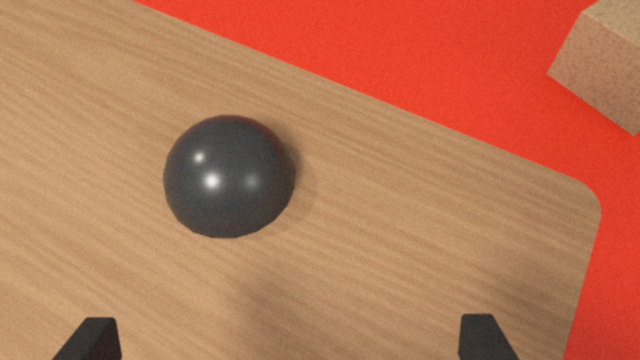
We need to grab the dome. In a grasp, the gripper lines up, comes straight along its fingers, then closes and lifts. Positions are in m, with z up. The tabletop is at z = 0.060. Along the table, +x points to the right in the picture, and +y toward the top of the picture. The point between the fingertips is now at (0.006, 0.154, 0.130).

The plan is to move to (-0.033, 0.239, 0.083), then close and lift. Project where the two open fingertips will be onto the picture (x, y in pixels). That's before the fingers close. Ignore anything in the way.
(115, 177) and (323, 175)

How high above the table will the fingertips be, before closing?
0.023 m

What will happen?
It slips out of the fingers as they lift.

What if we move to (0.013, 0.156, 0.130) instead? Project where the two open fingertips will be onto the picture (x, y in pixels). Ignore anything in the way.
(144, 331) and (481, 328)

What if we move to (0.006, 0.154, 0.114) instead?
(139, 349) and (448, 346)

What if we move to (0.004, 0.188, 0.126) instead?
(141, 234) and (432, 231)

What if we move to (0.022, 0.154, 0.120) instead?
(183, 345) and (503, 342)

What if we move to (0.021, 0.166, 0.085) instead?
(210, 332) and (465, 330)
